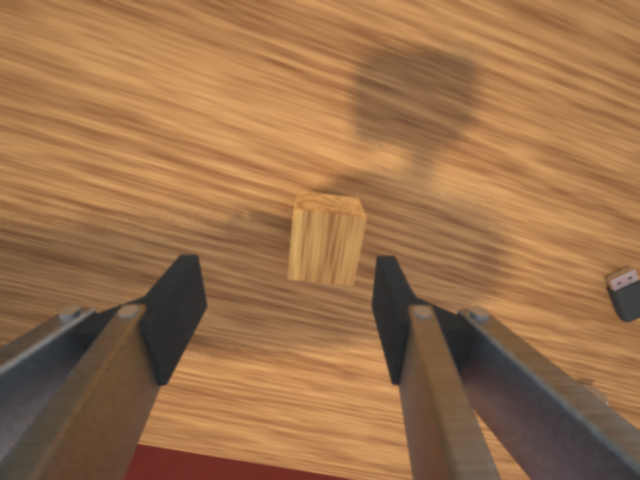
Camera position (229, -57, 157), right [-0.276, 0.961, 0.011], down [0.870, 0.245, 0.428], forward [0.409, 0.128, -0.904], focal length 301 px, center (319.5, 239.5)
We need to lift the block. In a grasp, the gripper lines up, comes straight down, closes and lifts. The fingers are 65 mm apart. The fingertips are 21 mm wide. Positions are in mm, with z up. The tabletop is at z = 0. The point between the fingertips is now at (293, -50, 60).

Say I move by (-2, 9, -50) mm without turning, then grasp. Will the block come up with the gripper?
Yes.
